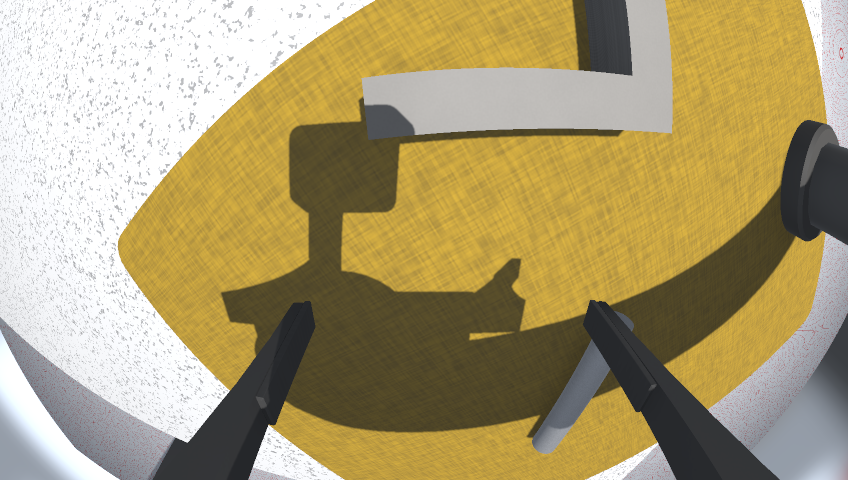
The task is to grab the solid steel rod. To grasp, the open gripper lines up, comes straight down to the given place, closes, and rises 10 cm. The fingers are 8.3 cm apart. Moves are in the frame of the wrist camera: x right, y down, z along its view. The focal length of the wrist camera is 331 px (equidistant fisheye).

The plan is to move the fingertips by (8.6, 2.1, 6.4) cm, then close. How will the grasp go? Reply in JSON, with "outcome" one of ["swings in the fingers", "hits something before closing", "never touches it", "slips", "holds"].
{"outcome": "holds"}
